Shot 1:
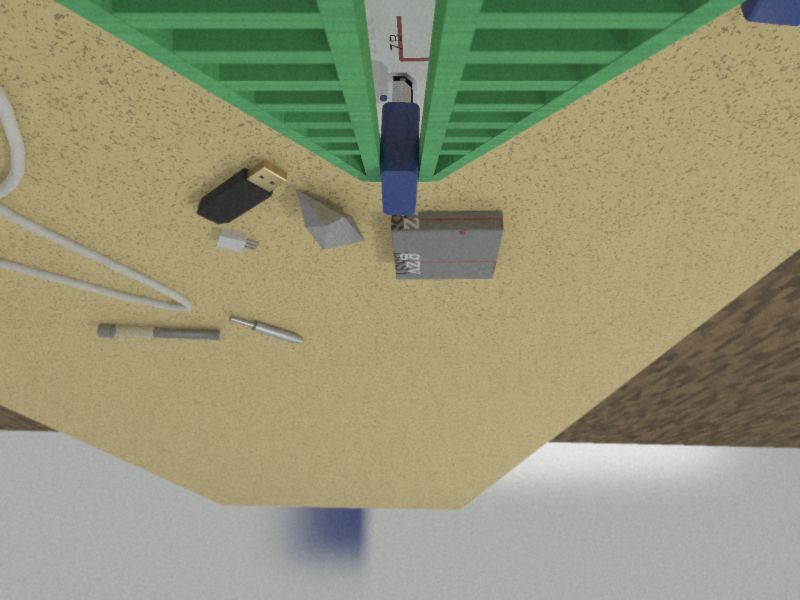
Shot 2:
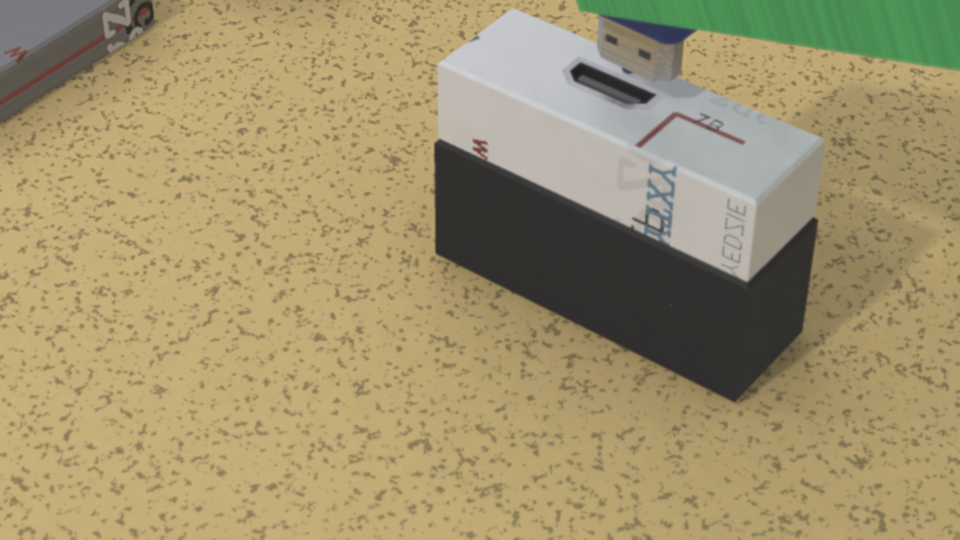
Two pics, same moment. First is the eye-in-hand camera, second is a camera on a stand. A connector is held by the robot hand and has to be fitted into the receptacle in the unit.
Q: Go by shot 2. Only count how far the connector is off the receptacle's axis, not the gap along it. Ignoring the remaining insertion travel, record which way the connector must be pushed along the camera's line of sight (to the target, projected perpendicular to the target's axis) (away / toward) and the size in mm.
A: Away, 2.2 mm

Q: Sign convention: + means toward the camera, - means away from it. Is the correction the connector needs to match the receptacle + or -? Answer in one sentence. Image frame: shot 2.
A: The correction is -.

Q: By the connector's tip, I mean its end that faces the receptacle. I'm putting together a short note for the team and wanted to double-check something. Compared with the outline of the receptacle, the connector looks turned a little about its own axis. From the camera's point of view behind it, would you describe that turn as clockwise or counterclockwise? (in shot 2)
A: Clockwise
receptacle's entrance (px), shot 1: (403, 97)
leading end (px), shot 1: (402, 101)
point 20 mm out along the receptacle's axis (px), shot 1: (402, 157)
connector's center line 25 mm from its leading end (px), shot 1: (399, 182)
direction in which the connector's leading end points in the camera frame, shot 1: [0.03, -0.90, 0.43]
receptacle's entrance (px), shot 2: (609, 85)
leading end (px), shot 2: (635, 64)
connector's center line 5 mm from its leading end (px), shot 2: (637, 36)
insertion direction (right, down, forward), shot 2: [-0.01, 0.76, 0.65]
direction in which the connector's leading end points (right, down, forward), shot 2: [-0.01, 0.77, 0.64]
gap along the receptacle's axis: 5.8 mm
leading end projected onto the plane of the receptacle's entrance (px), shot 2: (633, 95)
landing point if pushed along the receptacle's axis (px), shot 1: (402, 84)

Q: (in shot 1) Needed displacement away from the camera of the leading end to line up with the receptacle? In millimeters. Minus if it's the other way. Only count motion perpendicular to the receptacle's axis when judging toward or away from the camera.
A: 4.3

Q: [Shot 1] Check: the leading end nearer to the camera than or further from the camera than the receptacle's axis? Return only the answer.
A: nearer
